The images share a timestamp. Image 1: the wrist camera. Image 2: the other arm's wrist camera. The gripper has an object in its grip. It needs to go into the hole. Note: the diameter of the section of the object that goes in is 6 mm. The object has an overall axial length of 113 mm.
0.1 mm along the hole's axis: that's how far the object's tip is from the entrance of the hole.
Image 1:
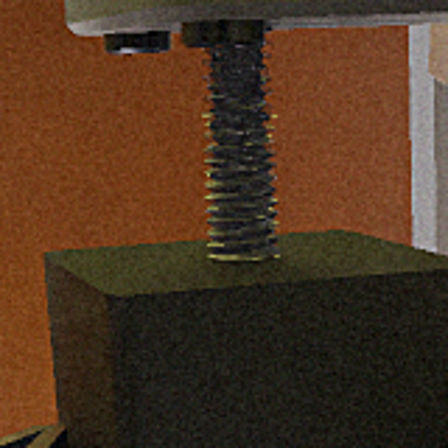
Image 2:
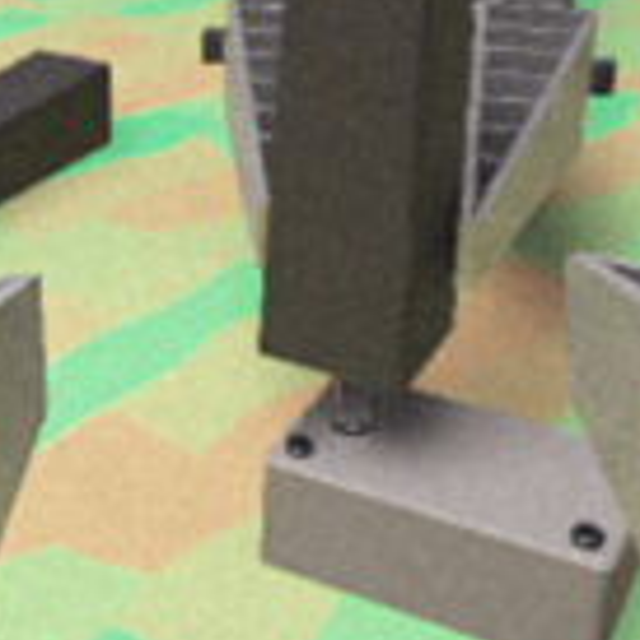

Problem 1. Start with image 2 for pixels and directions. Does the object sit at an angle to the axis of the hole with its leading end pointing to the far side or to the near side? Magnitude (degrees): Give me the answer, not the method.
0.0 degrees
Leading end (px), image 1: (235, 27)
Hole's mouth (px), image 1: (235, 25)
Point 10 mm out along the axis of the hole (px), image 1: (240, 153)
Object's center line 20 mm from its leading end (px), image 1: (244, 280)
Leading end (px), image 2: (352, 423)
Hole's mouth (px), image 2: (351, 425)
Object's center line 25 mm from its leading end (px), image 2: (360, 305)
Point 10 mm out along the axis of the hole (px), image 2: (355, 379)
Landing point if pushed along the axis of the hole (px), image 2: (352, 423)
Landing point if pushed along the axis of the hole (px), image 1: (235, 25)
